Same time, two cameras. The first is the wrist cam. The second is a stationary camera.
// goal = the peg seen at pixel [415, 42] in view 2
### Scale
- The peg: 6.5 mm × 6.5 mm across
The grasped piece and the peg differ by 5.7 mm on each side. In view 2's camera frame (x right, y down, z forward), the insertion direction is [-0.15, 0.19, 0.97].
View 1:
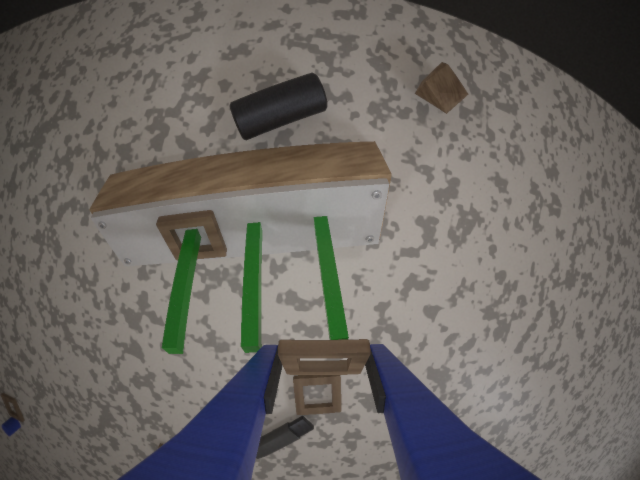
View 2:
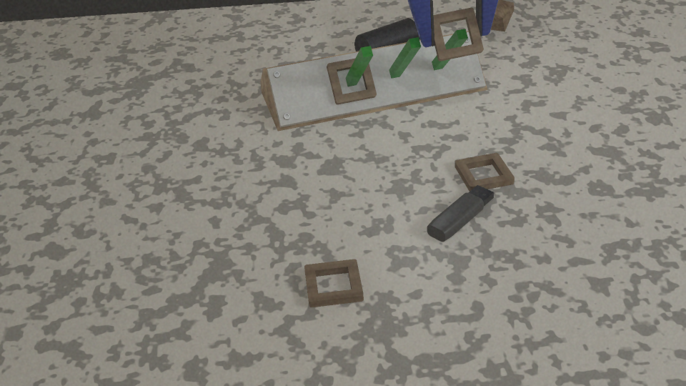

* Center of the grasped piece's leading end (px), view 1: (323, 353)
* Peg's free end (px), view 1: (251, 349)
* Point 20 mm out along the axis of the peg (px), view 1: (252, 402)
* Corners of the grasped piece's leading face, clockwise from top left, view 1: (277, 339), (370, 338), (359, 363), (287, 363)
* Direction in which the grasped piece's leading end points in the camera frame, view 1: [0.00, -0.77, 0.64]
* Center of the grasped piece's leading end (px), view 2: (455, 35)
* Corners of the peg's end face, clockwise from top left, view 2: (408, 38), (418, 37), (421, 46), (411, 48)
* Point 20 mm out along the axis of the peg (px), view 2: (422, 31)
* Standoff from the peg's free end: 3.4 mm
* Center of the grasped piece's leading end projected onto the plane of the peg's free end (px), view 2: (453, 37)
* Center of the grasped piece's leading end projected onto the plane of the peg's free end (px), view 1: (322, 344)
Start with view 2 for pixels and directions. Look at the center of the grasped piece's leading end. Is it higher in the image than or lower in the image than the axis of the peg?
Higher
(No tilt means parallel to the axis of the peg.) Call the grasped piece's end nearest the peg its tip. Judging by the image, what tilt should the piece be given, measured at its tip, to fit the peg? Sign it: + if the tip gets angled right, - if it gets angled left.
-6°
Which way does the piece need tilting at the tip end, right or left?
Left
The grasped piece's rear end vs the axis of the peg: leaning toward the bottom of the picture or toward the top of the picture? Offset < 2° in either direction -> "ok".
Down
